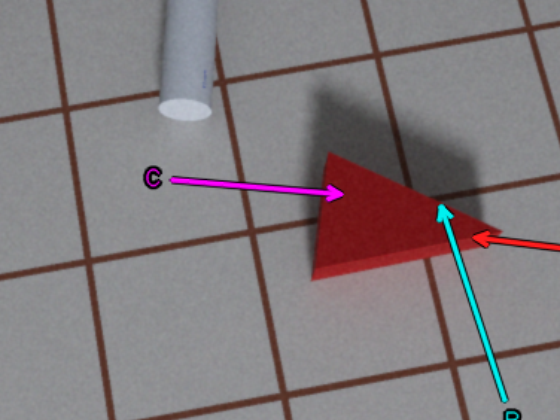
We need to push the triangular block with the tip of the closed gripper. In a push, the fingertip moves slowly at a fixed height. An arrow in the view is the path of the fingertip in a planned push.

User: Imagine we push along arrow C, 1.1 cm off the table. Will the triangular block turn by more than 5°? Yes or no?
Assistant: Yes
